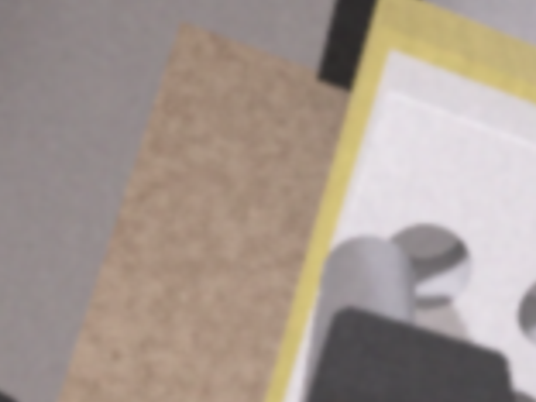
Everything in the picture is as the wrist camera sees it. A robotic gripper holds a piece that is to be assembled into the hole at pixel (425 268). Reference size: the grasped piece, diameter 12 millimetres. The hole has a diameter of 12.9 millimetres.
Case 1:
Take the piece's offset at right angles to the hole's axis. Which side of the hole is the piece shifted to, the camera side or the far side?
The camera side, 2 mm.
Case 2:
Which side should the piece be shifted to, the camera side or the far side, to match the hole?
The far side, 2 mm.
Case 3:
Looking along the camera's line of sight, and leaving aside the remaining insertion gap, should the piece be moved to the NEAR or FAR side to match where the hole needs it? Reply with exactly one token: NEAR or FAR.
FAR
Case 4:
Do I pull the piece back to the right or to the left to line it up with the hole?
right
